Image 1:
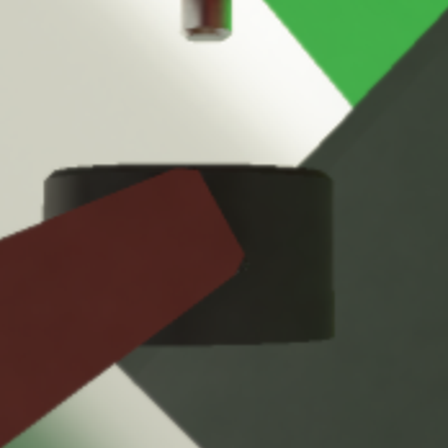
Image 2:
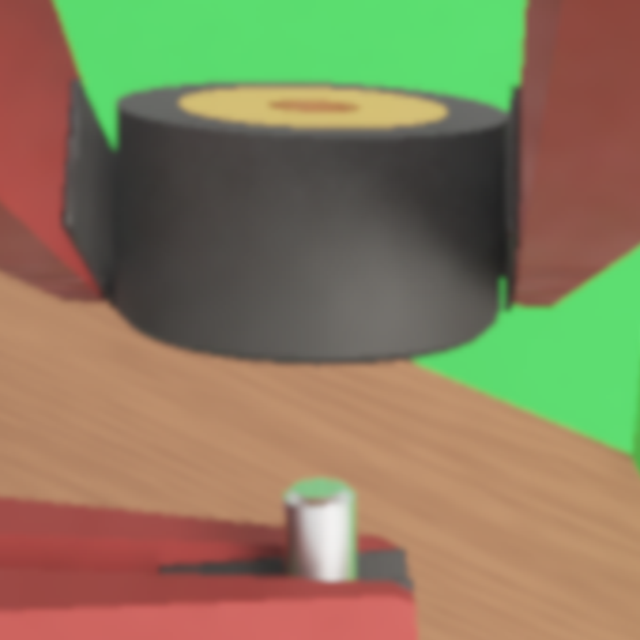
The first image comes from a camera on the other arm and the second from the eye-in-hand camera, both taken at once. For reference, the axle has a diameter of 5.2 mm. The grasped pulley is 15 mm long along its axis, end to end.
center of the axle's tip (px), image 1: (206, 38)
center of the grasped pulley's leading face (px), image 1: (190, 173)
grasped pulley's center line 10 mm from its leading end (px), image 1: (188, 282)
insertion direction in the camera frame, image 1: [0.00, -0.97, 0.24]
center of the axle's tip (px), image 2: (319, 487)
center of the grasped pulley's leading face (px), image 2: (308, 317)
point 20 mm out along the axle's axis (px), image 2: (317, 216)
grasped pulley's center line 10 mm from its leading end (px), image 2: (312, 177)
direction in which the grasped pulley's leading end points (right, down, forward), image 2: [-0.04, 0.97, 0.23]
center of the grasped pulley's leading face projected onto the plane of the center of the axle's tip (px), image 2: (309, 493)
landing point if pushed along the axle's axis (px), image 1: (193, 37)
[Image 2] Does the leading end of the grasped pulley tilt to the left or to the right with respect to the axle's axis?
left
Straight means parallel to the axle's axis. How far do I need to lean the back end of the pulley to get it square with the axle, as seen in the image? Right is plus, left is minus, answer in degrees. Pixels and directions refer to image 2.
-2°
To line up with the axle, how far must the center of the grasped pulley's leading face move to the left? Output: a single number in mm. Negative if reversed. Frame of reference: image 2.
-1
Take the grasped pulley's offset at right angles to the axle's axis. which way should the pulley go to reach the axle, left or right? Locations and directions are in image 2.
right
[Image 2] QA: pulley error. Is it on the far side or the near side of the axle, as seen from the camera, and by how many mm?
Near side, 1 mm
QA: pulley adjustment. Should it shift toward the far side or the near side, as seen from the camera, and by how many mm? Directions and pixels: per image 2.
Far side, 1 mm
